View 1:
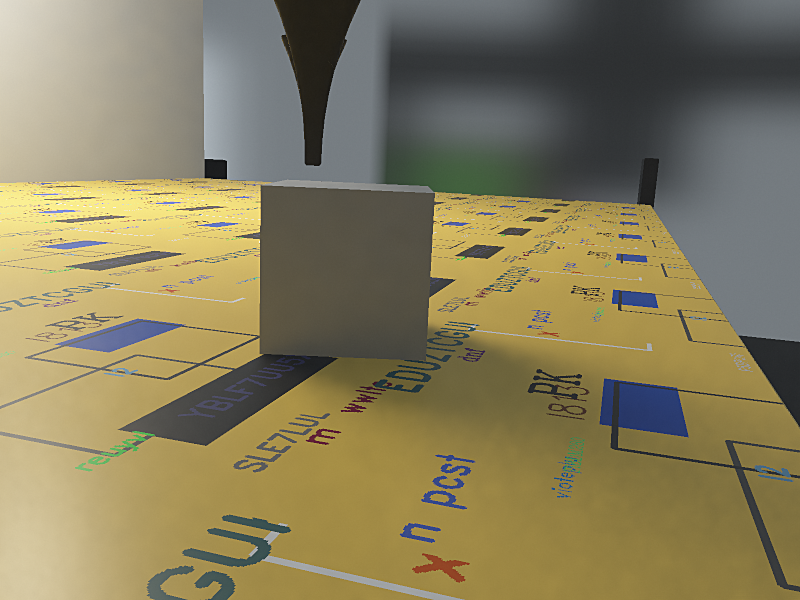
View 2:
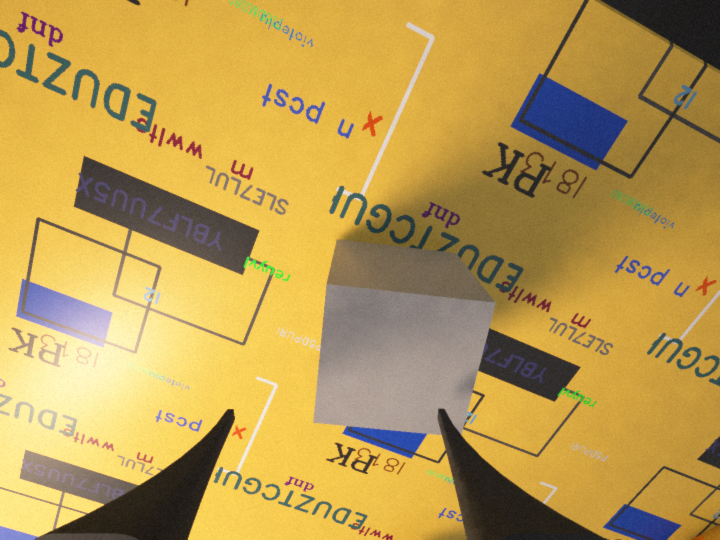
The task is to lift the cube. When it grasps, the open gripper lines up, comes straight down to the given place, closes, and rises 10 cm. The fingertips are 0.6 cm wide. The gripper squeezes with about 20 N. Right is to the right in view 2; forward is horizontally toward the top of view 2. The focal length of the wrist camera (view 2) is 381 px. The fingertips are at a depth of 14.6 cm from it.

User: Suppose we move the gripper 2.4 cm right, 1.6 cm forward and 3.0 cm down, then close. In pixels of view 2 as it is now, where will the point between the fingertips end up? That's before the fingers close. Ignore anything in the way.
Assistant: (394, 337)

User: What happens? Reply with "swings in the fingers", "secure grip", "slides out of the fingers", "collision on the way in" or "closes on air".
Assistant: secure grip
